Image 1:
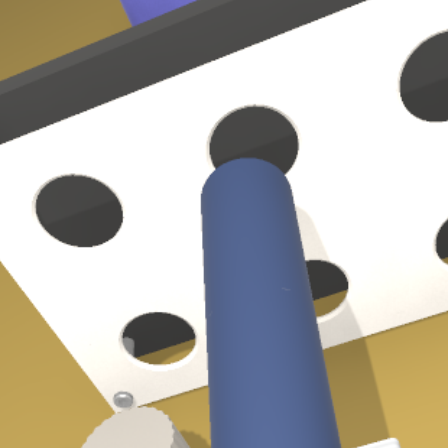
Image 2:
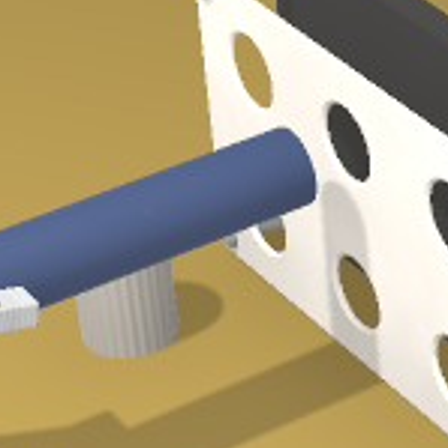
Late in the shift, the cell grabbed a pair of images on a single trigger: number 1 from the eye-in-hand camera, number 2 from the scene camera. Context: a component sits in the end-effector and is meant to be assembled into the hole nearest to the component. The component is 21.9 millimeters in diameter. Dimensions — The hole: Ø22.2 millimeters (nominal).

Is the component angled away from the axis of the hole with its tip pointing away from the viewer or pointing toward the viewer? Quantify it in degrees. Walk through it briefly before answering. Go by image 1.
If it were straight, the component would be seen about 32° from end-on
It's seen about 32° from end-on
Its back end leans 32 - 32 = 0°
Answer: 0 deg
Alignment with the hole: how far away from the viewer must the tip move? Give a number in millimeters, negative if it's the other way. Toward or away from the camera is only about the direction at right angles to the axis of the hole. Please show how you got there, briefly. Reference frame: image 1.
Image 1: tip at x=246, y=199, hole at x=254, y=151
Image 2: tip at x=294, y=165, hole at x=345, y=143
Let g be the gap along the axis, d the offset away from image 1's camera, and s the offset to the right in image 1
s ≈ -3.4 mm
In image 1 it looks 10.6 mm out along the axis: 0.49 g + 0.87 d + 0.02 s = 10.6
In image 2 it looks 14.5 mm out along the axis: 0.9 g + 0.33 d - 0.29 s = 14.5
Solving: g = 13.3 mm, d = 4.8 mm
Answer: -4.8
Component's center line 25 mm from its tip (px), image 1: x=254, y=263
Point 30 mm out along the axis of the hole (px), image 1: x=264, y=220
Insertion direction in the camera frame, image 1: [-0.08, -0.72, 0.69]
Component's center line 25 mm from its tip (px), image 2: x=211, y=197
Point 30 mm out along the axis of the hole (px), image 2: x=246, y=181
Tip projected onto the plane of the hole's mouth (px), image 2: x=336, y=149
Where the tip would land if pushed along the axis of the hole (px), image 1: x=243, y=170
